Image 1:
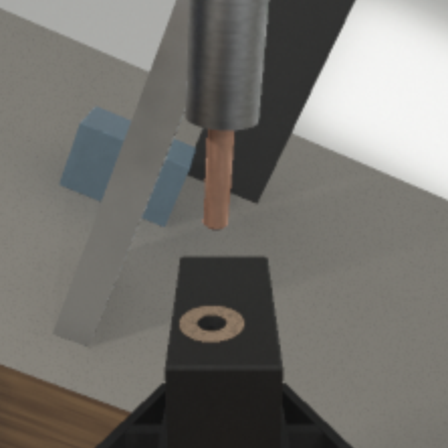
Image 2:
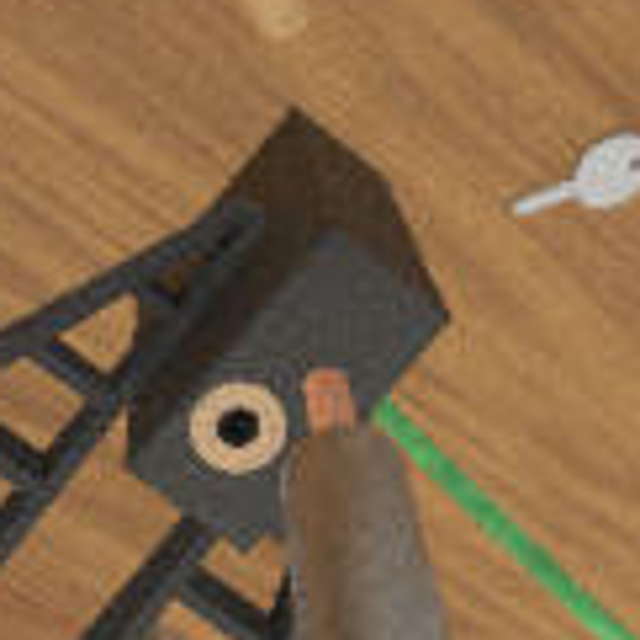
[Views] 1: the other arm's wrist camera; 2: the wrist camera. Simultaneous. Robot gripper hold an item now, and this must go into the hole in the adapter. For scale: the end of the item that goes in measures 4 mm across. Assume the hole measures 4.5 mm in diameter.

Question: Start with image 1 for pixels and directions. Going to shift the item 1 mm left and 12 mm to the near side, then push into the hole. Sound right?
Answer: No. Swing the item's rear end 3.3° left and 4.0° to the far side, pivoting on its leading end. Then make that move, and push it straight in.
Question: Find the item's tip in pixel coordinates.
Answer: [215, 226]
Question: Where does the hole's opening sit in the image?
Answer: [211, 323]
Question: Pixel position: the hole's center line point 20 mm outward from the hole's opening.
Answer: [210, 197]
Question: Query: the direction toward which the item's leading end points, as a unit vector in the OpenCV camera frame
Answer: [-0.06, 0.90, 0.44]
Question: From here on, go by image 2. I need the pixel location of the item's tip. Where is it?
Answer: [325, 383]
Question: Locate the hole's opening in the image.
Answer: [238, 427]
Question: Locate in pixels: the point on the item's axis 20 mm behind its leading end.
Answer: [346, 493]
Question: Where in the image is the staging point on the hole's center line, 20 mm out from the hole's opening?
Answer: [246, 516]
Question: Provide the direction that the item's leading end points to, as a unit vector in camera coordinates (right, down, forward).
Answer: [-0.10, -0.34, 0.93]
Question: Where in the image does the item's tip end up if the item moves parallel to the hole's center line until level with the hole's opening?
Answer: [316, 343]
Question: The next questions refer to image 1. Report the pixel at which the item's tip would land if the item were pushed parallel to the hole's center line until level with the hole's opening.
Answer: [215, 284]
